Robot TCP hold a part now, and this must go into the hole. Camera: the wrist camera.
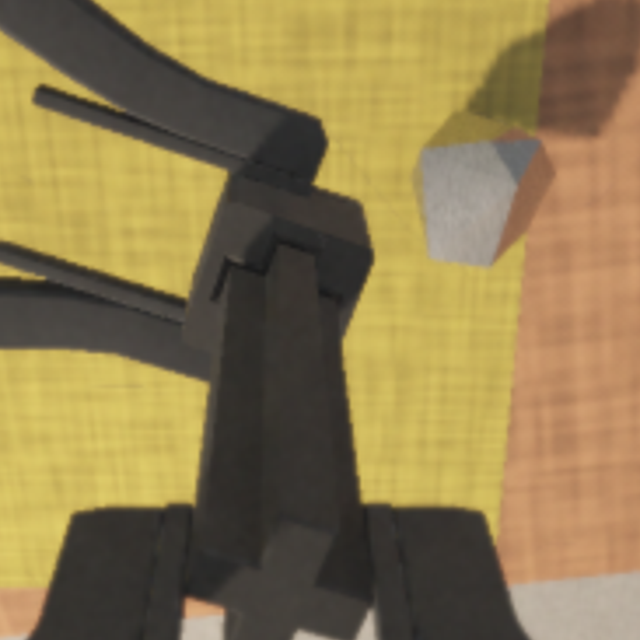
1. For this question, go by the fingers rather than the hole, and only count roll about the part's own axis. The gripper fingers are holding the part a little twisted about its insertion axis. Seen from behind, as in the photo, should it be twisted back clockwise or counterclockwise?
Counterclockwise
